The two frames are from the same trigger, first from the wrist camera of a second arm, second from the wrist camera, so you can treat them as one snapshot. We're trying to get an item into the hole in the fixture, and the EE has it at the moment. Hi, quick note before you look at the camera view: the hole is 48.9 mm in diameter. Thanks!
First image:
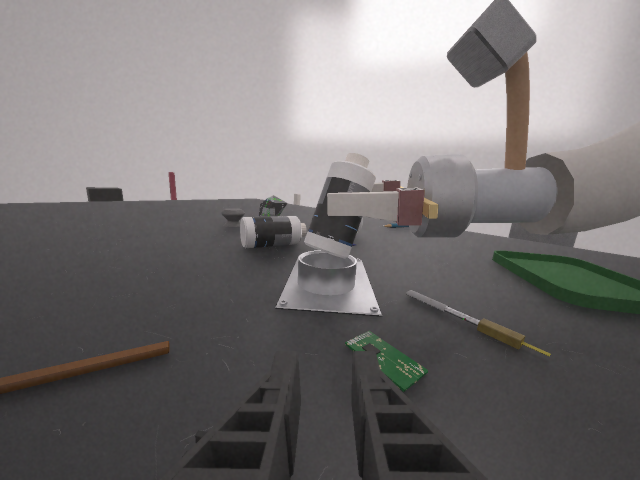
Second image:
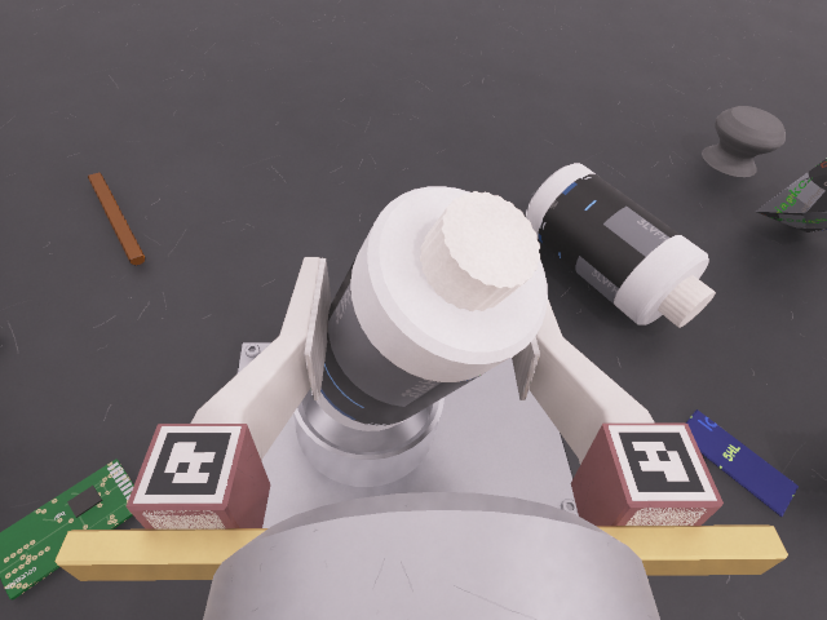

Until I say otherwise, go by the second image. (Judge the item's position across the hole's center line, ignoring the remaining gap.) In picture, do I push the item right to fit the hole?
Yes

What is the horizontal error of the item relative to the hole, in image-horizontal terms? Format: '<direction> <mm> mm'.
left 1.1 mm

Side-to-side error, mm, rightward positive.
-1.1 mm

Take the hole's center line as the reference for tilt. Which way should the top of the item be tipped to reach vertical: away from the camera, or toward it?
away

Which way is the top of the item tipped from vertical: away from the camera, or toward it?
toward

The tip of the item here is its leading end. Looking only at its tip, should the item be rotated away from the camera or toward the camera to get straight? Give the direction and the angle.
Toward the camera, 15°

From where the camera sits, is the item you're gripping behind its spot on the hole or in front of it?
Behind

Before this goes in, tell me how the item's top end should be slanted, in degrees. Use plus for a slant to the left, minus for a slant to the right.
+15°

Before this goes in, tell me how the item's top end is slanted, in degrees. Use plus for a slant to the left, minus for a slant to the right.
-15°
